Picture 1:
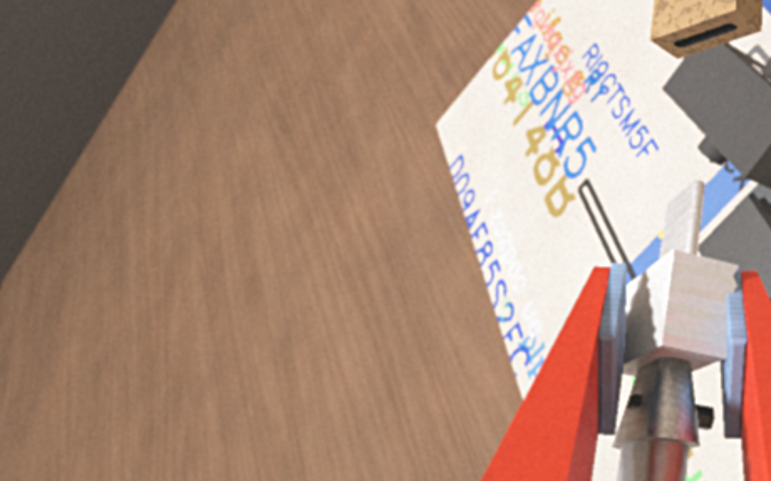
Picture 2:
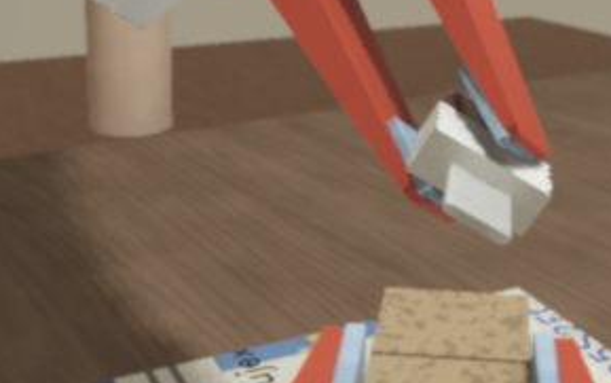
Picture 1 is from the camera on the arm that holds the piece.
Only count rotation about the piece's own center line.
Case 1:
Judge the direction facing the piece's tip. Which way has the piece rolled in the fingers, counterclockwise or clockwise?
Counterclockwise

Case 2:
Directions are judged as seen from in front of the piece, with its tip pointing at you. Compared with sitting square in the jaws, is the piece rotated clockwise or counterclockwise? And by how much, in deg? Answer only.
21 degrees counterclockwise

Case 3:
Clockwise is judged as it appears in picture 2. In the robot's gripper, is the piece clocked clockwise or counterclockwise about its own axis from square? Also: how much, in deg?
21 degrees counterclockwise

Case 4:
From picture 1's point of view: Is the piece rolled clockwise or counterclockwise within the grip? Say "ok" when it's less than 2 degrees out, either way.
Clockwise
